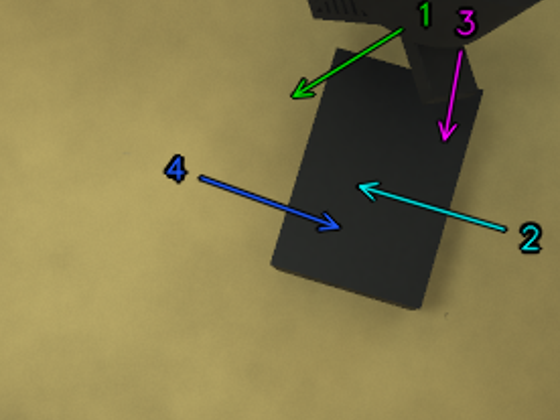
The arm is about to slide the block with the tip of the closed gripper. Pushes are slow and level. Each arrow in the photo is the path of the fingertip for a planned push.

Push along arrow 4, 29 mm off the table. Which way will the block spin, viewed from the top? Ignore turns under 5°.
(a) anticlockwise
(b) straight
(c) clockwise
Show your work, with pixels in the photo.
The push goes from (201, 178) to (337, 226).
In the photo, it goes mostly right.
The center of mass is at (375, 184).
The push's line passes below the center of mass.
Pushing right, below the center of mass, turns it counterclockwise.
Answer: a
